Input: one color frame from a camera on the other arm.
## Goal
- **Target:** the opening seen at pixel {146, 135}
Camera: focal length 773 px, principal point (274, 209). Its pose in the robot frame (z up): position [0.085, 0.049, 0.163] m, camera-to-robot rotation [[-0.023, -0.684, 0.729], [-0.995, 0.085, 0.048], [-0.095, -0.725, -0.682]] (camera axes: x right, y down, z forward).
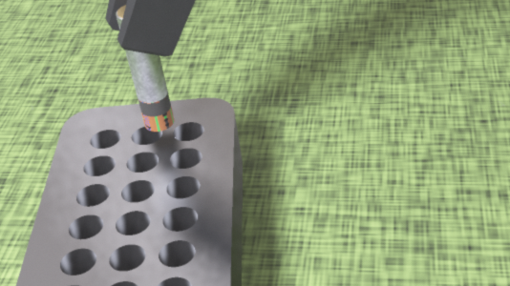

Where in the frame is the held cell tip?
(159, 123)
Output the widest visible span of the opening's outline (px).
31
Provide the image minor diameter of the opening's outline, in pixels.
18
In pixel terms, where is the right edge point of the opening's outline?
(162, 131)
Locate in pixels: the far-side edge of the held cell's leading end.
(157, 115)
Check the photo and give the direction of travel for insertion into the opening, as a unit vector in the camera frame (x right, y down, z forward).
[0.09, 0.72, 0.68]
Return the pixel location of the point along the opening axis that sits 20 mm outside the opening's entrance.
(134, 88)
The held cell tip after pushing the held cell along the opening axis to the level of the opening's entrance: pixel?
(161, 131)
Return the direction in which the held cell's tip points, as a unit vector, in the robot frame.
[0.00, 0.00, -1.00]
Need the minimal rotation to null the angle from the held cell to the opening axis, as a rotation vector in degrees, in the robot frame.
[0, 0, 0]
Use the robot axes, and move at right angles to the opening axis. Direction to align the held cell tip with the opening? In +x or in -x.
-x
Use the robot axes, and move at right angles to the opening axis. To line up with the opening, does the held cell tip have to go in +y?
yes
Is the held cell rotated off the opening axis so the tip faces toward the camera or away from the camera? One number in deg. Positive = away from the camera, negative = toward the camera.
0
